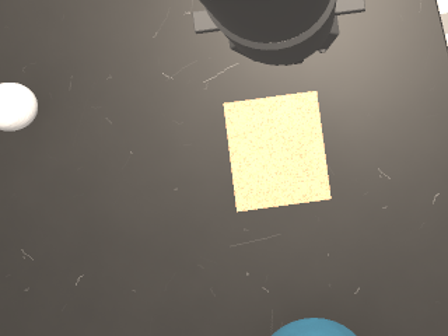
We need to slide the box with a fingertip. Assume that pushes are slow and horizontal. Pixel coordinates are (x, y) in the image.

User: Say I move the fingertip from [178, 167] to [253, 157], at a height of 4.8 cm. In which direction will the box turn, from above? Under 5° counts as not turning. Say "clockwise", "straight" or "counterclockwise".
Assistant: straight
